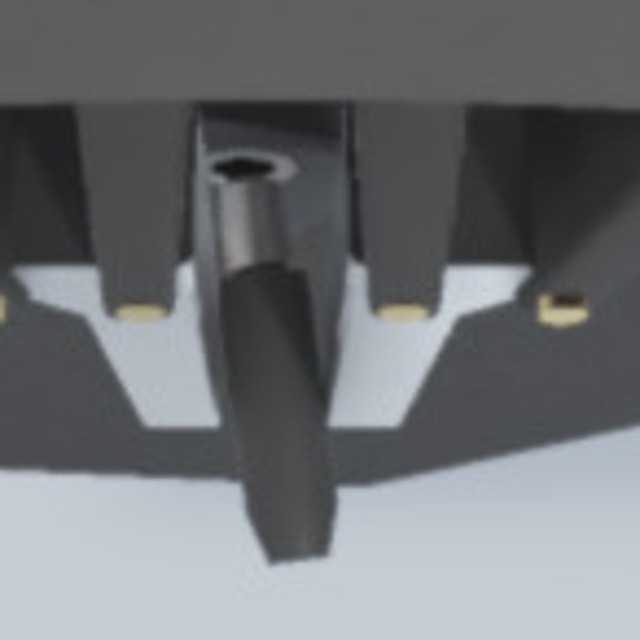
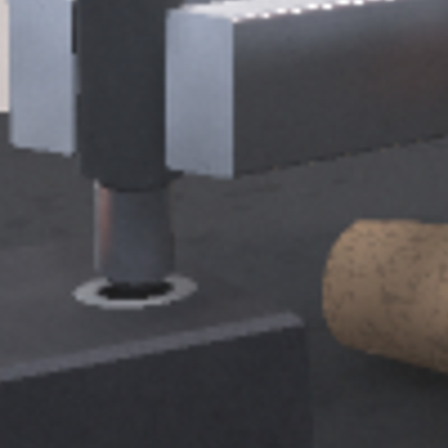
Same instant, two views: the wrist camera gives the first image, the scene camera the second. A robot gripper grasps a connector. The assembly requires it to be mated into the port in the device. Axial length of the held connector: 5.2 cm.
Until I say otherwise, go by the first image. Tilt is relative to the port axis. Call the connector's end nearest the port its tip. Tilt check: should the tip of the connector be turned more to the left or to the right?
right

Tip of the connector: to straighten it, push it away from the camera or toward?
Away

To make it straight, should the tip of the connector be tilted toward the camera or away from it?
The tip should be tilted 3.5° away from the camera.
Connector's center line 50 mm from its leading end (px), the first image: [297, 545]
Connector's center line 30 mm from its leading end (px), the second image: [131, 36]

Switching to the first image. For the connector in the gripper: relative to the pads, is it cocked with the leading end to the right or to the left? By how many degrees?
Left, 7.5°
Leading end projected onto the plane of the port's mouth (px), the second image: [136, 291]
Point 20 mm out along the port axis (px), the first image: [242, 310]
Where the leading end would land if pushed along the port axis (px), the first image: [247, 169]
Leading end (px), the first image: [247, 180]
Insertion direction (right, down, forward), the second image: [0.03, 0.95, 0.32]
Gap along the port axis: 1.6 mm
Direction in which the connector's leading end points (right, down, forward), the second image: [-0.05, 0.90, 0.44]
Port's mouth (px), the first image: [243, 168]
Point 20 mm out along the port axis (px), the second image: [122, 124]
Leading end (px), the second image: [135, 279]
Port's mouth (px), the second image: [135, 290]
